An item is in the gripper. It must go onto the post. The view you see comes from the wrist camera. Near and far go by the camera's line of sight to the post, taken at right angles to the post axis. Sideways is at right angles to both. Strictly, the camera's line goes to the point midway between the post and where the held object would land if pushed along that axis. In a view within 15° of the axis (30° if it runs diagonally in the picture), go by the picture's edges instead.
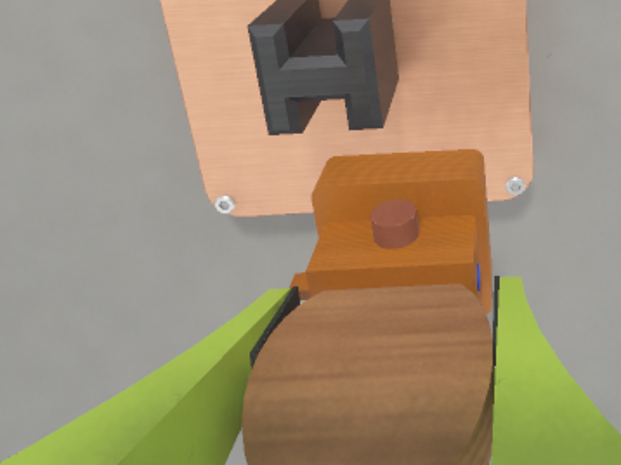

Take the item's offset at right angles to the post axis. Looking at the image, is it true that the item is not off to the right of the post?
No

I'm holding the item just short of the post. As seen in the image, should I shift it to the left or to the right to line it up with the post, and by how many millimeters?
To the left, 28.9 mm

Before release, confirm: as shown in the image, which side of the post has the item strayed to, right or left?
Right

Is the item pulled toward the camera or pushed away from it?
pushed

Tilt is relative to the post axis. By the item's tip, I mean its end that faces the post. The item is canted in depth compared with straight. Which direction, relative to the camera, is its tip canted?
Toward the camera

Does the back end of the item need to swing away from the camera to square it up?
No

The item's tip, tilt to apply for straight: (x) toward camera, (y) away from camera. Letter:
y
